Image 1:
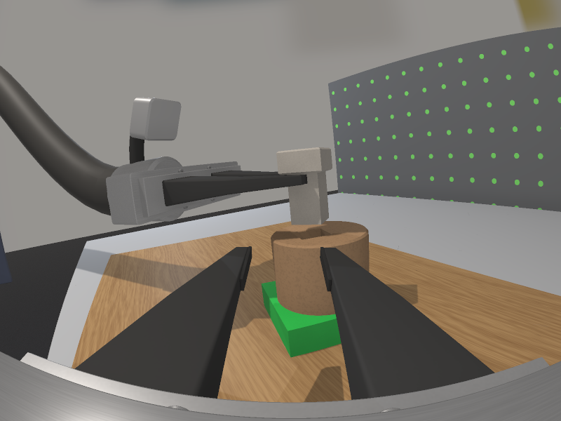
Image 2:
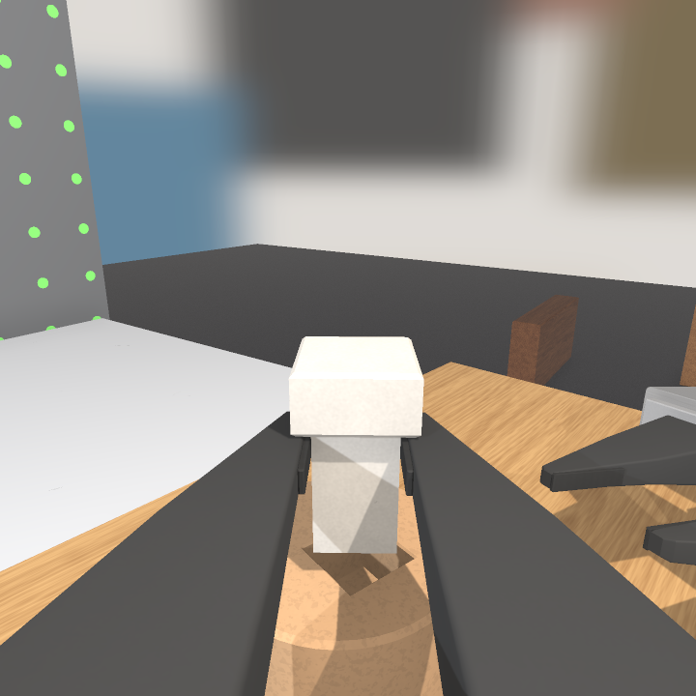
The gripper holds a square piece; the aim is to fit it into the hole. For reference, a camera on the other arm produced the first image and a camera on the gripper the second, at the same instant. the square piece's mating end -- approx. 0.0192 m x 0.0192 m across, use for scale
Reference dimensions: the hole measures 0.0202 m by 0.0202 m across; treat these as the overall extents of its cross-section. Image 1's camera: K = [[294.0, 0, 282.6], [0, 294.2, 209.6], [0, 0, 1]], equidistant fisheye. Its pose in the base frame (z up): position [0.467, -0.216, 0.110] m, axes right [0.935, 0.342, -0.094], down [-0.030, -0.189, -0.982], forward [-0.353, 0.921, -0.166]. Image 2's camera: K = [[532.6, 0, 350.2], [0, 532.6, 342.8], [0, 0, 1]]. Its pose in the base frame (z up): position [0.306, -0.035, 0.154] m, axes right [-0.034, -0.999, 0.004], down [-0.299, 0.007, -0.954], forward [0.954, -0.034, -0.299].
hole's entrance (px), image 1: [312, 233]
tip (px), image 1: [310, 221]
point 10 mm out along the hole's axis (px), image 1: [310, 217]
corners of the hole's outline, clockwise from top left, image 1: [292, 232], [320, 227], [333, 234], [302, 239]
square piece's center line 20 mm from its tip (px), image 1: [308, 189]
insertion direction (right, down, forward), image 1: [0.09, 0.98, 0.17]
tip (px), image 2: [355, 526]
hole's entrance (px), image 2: [357, 551]
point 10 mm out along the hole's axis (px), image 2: [358, 518]
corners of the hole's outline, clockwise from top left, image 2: [302, 546], [363, 517], [414, 556], [350, 593]
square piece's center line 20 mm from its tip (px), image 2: [355, 454]
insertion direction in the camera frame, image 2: [0.00, 0.95, 0.30]
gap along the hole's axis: 8 mm
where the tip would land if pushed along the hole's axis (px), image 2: [354, 553]
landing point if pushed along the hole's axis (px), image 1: [311, 232]

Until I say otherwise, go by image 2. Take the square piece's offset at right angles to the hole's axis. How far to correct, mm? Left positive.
-1 mm

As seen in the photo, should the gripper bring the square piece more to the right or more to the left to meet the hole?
It should bring it more to the right.
